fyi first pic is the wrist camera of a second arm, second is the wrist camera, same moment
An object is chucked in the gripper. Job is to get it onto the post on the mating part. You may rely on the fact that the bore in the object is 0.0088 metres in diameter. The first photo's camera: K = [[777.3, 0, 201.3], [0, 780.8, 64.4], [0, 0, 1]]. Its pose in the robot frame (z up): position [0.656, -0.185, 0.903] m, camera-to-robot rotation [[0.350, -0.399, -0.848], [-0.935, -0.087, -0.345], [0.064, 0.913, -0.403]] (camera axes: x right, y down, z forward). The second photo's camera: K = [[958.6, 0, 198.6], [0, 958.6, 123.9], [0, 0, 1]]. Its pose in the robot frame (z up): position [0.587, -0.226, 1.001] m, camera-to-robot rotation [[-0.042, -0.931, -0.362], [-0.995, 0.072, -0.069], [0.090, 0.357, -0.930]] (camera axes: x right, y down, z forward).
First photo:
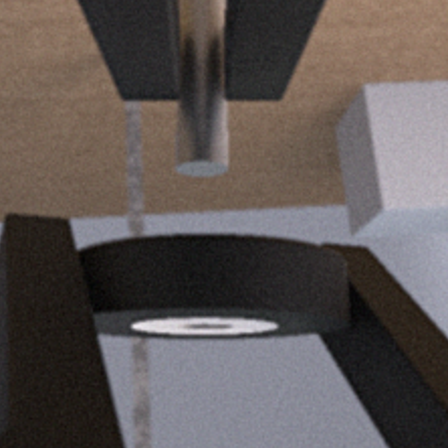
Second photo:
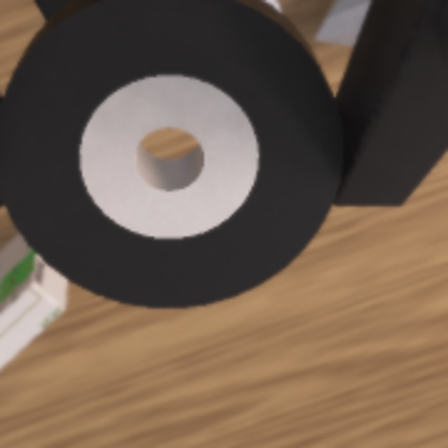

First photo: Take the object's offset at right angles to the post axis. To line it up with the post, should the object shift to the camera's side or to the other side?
the camera's side
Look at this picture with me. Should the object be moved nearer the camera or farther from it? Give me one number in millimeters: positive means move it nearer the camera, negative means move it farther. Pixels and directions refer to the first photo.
+2.7 mm
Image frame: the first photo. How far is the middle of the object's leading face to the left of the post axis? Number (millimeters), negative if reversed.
-0.5
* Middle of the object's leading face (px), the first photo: (204, 261)
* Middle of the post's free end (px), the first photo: (201, 169)
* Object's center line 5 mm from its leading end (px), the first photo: (204, 294)
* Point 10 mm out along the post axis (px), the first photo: (201, 230)
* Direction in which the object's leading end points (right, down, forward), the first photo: [0.00, -0.91, 0.41]
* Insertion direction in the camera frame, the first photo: [0.00, -0.91, 0.41]
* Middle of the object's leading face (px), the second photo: (169, 129)
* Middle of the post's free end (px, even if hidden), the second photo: (159, 78)
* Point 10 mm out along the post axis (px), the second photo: (158, 102)
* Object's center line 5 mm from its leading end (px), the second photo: (169, 144)
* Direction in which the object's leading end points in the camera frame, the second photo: [-0.03, -0.38, 0.93]
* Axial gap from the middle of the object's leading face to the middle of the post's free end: 14.2 mm
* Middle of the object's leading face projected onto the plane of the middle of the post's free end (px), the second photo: (169, 93)
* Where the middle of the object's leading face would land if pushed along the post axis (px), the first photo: (204, 173)
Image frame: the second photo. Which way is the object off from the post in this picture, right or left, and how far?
Right, 1.5 mm
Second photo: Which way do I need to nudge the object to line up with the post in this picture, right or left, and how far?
Left, 1.5 mm
